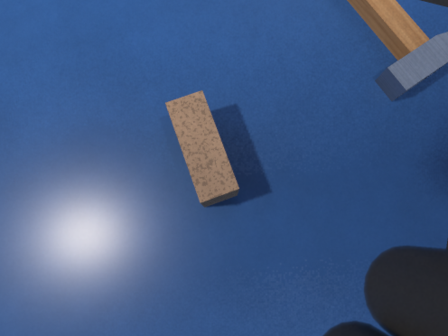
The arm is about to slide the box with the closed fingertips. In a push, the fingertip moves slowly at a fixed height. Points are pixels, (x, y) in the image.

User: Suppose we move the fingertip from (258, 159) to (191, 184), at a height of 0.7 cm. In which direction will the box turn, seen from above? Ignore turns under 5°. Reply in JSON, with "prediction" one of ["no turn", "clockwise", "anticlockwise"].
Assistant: {"prediction": "clockwise"}
